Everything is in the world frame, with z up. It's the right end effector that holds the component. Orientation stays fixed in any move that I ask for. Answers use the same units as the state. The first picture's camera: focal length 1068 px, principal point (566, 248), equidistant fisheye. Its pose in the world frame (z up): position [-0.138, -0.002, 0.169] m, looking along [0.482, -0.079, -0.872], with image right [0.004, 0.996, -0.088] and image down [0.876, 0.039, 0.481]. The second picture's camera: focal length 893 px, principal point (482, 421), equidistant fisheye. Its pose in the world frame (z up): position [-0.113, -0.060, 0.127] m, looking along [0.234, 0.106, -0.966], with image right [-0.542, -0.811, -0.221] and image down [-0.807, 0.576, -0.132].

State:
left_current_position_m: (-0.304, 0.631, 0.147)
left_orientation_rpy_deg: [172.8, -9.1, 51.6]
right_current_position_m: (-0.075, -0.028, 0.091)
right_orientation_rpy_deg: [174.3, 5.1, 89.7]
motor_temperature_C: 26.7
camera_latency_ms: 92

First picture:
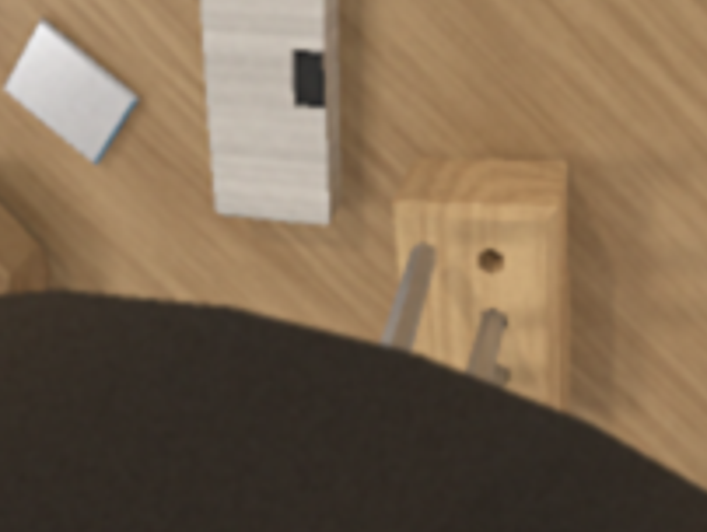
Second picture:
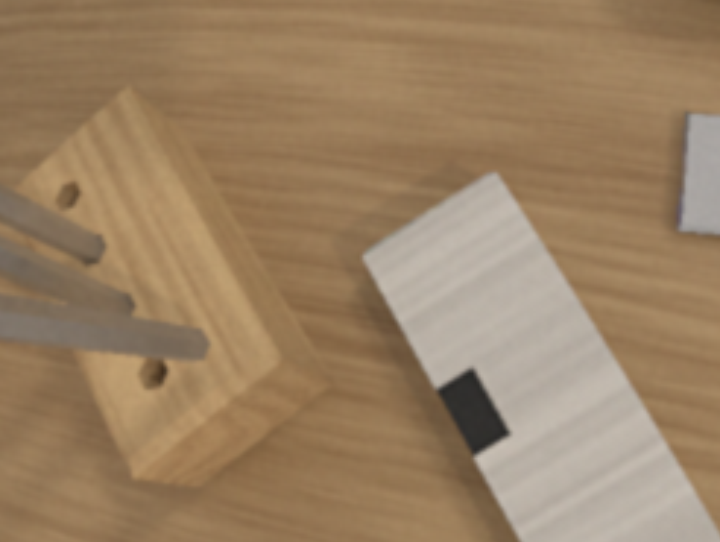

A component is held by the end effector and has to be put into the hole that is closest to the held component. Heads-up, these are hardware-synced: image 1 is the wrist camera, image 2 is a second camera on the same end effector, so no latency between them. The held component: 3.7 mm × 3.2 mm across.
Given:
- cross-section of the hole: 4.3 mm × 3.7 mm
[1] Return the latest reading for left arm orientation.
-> [172.8, -9.1, 51.6]

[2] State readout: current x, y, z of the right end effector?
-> (-0.075, -0.028, 0.091)

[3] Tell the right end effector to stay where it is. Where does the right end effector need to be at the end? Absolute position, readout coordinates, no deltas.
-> (-0.075, -0.028, 0.091)

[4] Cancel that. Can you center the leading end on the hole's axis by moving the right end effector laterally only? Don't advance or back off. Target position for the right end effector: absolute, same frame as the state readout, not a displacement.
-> (-0.071, -0.020, 0.091)
